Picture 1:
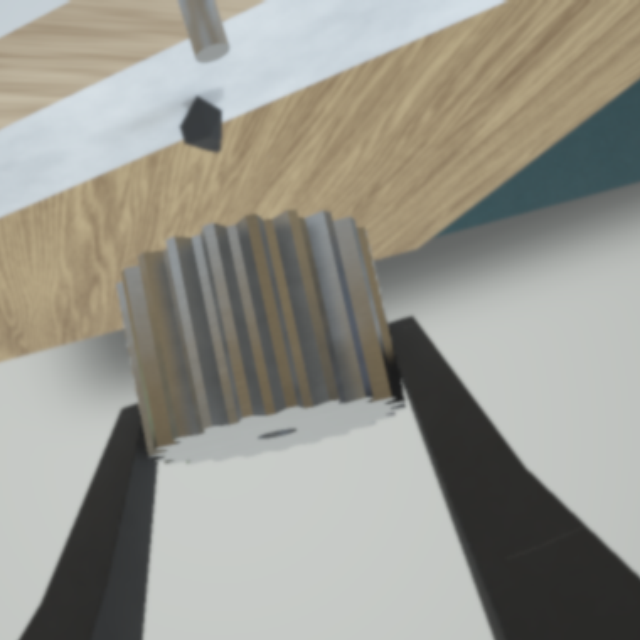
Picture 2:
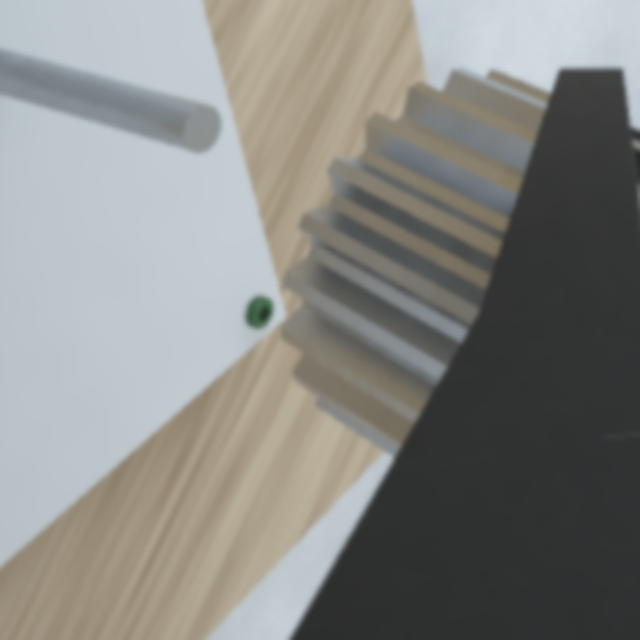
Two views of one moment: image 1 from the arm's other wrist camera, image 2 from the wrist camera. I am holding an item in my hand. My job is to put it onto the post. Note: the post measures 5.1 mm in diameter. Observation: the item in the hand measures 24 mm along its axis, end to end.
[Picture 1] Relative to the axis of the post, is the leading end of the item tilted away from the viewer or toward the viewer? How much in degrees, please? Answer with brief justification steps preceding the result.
If it were straight, the item would be seen about 78° from end-on
It's seen about 71° from end-on
Its tail end leans 78 - 71 = 7° toward the viewer, so its leading end points away from the viewer
Answer: away, 7°

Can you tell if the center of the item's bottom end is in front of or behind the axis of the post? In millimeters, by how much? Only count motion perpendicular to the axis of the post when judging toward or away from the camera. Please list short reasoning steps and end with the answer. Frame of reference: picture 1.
Picture 1: leading end at (241, 266), post at (212, 53)
Picture 2: leading end at (432, 246), post at (202, 129)
Let g be the gap along the axis, d the offset away from picture 1's camera, and s the offset to the right in picture 1
s ≈ -4.9 mm
In picture 1 it looks 27.0 mm out along the axis: 0.92 g + 0.4 d + 0.01 s = 27.0
In picture 2 it looks 4.6 mm across the axis (down is positive): -0.48 d - 0.88 s = 4.6
Solving: g = 29.7 mm, d = -0.6 mm
Answer: in front, 0.6 mm

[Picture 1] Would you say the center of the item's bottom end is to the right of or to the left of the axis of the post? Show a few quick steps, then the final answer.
Leading end at (241, 266), post at (212, 53)
Gap along the axis ≈ 29.8 mm
Pushed straight on, it lands at (178, 63)
Its miss has a component of 35.4 px to the left
Scale that way ≈ 7.21 px/mm
Offset = 35.4 / 7.21 = 4.9 mm
Answer: left
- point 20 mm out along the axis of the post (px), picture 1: (255, 189)
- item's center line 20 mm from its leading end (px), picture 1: (271, 405)
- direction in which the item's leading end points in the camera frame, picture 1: [-0.19, -0.97, 0.16]
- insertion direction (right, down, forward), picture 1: [-0.29, -0.96, 0.03]
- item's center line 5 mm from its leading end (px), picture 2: (470, 267)
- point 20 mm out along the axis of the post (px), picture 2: (354, 172)
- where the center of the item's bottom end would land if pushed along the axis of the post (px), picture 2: (201, 175)

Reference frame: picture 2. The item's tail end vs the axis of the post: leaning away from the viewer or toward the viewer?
toward

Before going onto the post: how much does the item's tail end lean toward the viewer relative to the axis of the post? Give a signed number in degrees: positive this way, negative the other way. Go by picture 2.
4

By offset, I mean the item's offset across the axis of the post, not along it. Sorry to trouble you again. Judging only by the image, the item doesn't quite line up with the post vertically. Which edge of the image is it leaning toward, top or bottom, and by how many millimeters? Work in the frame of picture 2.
Bottom, 4.6 mm

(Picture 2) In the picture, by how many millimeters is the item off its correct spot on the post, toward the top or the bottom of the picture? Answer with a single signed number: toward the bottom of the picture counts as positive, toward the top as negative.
+4.6 mm
